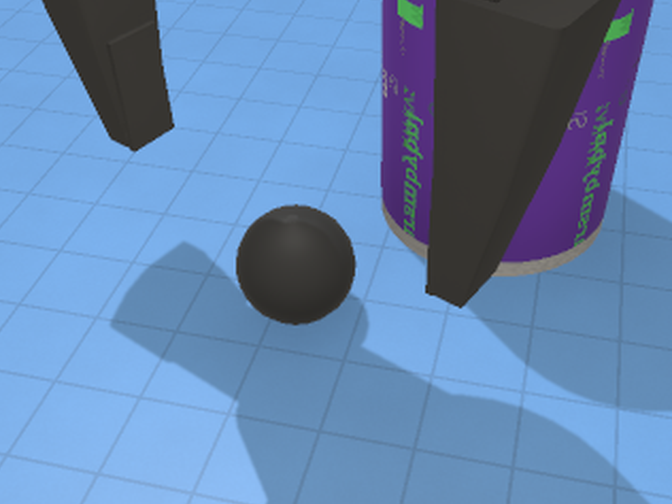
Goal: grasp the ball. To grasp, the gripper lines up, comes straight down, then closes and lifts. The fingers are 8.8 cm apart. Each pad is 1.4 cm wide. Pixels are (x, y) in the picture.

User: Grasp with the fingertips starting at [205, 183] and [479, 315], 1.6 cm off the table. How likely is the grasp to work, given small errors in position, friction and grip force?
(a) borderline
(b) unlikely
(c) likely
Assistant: a
